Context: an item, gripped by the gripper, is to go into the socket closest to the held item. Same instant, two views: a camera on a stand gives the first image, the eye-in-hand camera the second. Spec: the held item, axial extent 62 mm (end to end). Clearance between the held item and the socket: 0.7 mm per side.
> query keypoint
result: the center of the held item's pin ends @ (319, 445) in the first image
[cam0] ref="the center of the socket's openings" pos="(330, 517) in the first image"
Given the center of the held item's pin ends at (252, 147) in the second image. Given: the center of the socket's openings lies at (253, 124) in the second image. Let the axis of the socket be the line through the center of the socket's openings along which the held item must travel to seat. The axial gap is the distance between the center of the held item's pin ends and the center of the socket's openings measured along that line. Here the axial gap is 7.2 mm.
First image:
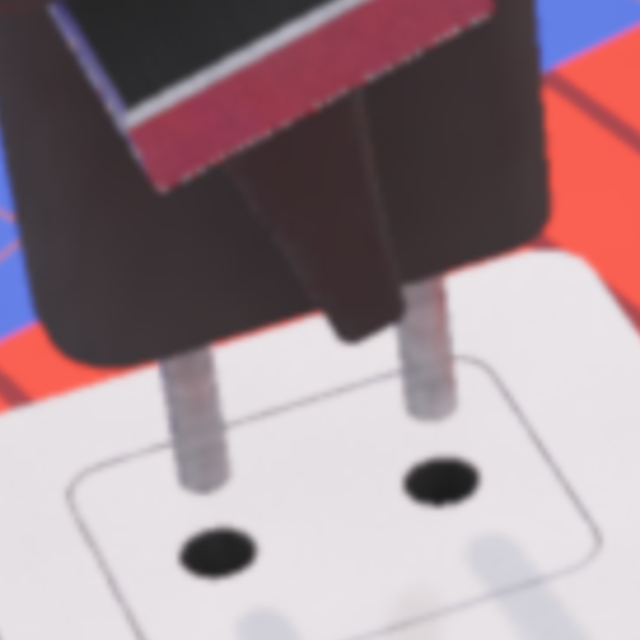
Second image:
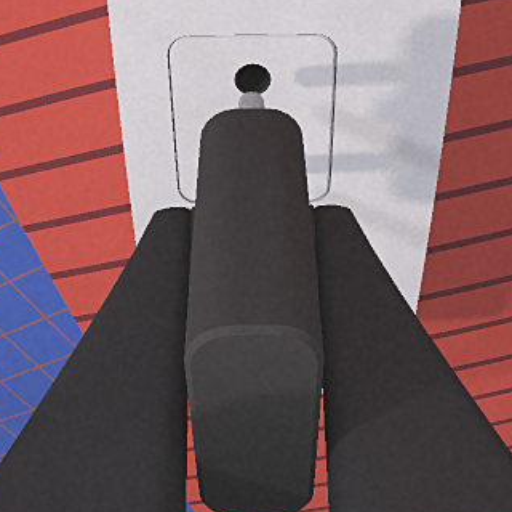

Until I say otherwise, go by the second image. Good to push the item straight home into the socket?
Yes. It's lined up and straight, so guide it straight in.
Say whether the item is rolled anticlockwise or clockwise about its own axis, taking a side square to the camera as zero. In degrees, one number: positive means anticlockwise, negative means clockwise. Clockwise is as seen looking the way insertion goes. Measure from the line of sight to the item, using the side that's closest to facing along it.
0
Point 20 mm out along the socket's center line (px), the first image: (302, 319)
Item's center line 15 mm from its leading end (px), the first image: (298, 293)
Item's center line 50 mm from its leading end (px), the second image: (254, 368)
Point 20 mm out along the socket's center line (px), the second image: (254, 192)
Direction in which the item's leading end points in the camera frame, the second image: [-0.01, -0.56, 0.83]
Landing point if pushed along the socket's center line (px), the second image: (251, 124)
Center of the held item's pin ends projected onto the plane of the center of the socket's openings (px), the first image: (329, 514)
